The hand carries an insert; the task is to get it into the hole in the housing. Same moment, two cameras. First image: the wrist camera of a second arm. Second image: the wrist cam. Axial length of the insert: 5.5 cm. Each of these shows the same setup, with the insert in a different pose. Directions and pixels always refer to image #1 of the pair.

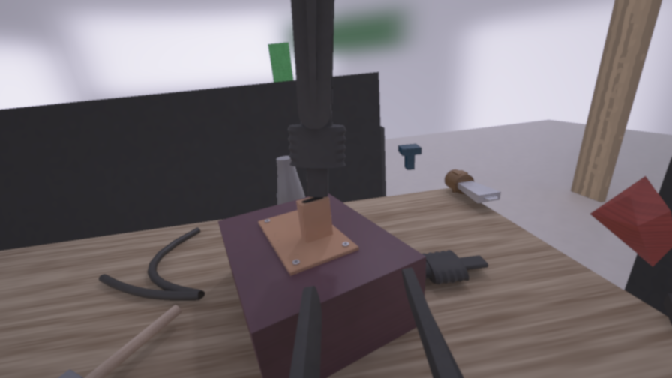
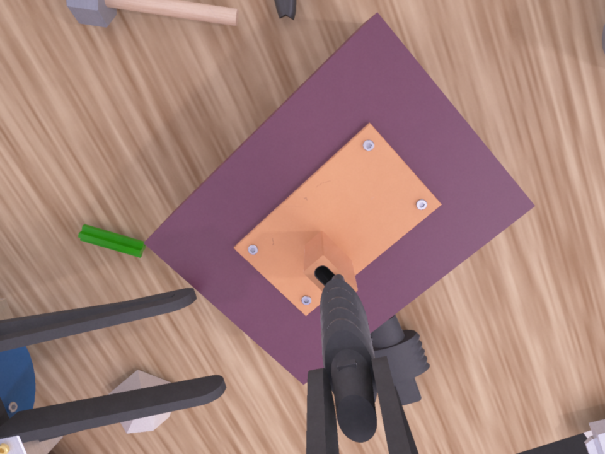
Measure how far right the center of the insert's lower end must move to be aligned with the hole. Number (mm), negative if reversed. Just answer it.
-3.4

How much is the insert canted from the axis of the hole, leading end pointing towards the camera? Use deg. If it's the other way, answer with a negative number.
-1
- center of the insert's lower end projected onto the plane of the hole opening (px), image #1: (318, 197)

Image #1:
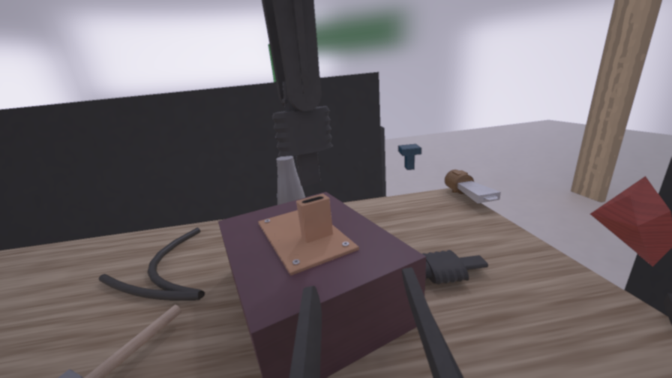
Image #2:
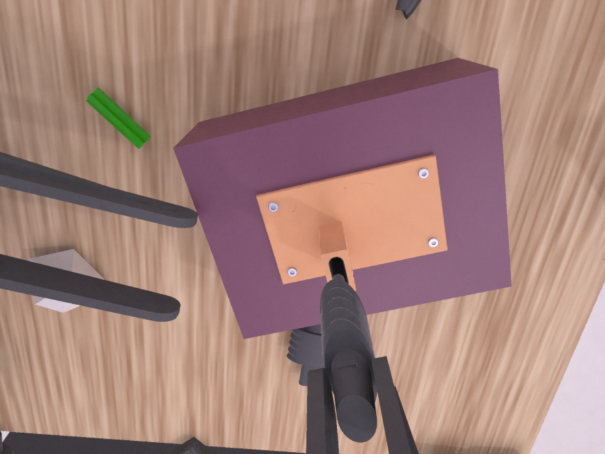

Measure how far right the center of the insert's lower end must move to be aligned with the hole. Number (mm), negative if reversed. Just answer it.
0.0

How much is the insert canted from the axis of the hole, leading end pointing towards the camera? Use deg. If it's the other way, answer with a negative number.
0
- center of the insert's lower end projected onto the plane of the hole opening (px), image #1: (312, 199)

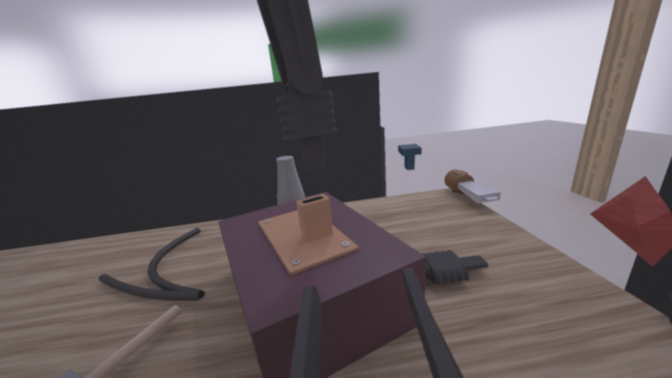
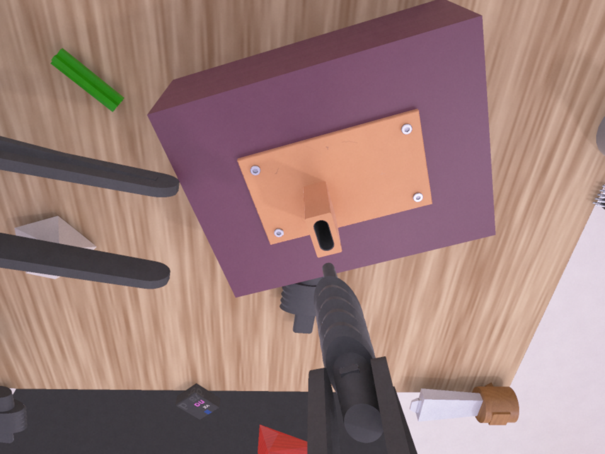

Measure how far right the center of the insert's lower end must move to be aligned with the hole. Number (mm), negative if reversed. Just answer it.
-4.0

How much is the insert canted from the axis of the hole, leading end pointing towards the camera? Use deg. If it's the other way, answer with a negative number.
3
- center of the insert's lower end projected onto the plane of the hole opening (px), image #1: (319, 197)
